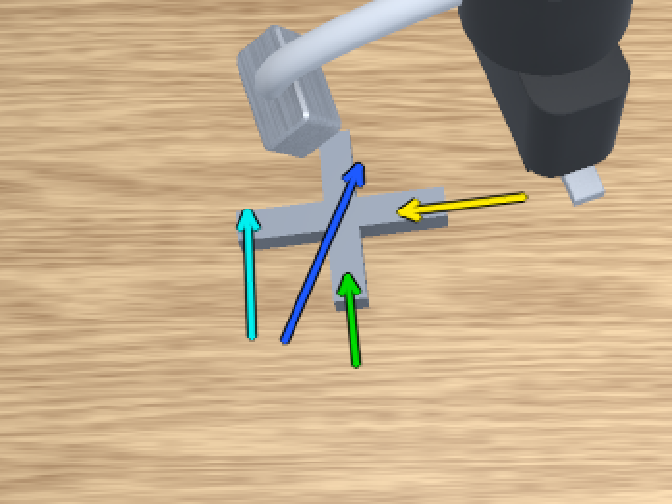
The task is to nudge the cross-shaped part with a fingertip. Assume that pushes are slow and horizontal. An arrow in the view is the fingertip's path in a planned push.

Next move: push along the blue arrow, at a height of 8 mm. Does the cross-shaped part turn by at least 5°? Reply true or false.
true
